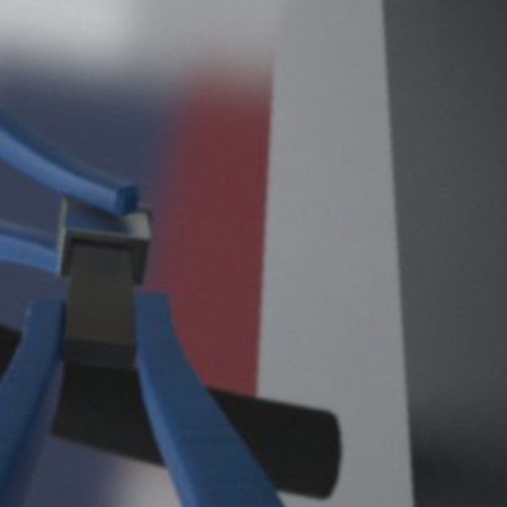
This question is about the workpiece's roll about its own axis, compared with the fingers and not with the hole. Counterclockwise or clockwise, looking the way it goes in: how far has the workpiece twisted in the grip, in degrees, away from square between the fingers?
clockwise, 12 degrees
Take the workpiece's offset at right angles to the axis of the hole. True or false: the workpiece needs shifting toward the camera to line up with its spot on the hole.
False
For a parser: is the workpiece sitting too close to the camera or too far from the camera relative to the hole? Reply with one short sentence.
It is too close to the camera.
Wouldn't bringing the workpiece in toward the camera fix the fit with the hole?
No
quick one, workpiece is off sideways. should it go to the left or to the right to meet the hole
to the right
